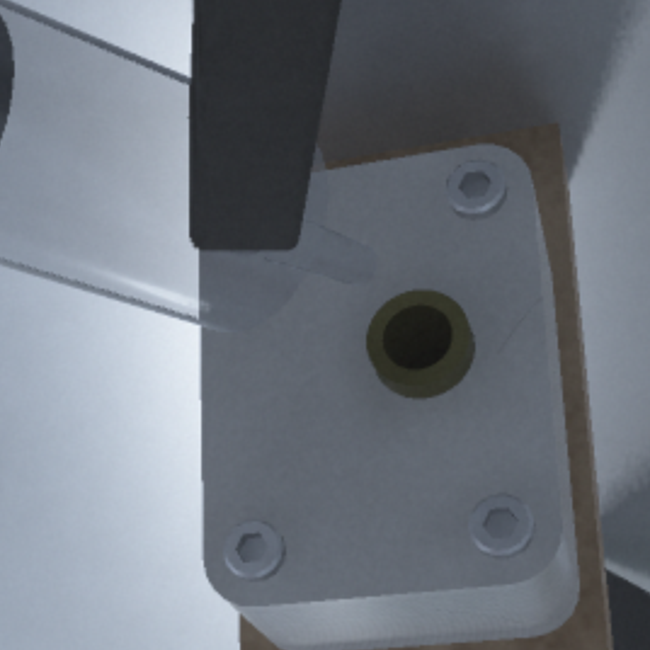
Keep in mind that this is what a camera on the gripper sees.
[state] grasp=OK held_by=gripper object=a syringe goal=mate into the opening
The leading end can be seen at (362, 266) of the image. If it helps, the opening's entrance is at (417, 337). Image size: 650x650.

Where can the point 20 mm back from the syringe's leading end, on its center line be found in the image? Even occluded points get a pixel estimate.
(197, 206)

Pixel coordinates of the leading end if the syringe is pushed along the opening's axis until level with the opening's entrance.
(386, 318)

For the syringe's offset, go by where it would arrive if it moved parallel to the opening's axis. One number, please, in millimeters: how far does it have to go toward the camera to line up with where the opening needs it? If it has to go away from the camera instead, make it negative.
+3.2 mm

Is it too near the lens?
No

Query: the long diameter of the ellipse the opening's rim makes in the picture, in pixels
72

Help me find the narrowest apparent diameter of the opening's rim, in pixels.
63

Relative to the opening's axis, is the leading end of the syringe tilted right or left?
Right

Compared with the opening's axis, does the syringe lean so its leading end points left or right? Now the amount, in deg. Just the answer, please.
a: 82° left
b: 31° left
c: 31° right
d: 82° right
c

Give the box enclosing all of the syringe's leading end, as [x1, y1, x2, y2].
[347, 246, 377, 286]

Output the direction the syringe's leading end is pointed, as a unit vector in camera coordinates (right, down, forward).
[0.77, 0.15, 0.62]
